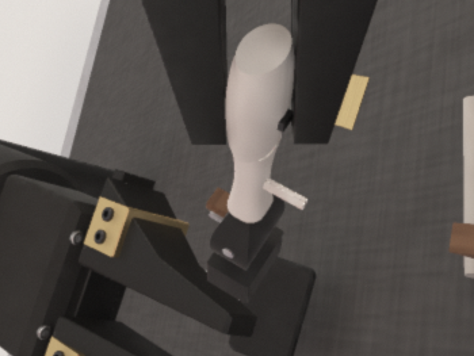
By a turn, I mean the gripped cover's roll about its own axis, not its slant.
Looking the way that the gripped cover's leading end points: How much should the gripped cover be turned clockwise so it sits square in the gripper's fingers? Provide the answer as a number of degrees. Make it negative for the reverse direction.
-31.3
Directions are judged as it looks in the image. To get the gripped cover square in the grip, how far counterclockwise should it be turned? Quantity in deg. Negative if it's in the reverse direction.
31.3
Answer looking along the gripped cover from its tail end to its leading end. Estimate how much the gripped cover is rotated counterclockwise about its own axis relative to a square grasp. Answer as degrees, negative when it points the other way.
-31.3
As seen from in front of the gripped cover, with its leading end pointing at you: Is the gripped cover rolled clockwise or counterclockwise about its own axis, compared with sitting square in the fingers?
counterclockwise
